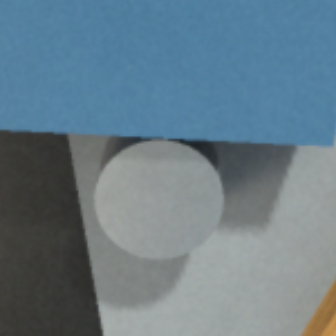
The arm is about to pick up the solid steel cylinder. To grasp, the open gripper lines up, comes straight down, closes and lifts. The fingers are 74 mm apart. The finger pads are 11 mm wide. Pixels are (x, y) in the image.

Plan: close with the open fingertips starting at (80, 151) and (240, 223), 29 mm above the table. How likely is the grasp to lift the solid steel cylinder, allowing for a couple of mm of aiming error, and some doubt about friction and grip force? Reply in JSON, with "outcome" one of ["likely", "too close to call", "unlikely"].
{"outcome": "likely"}
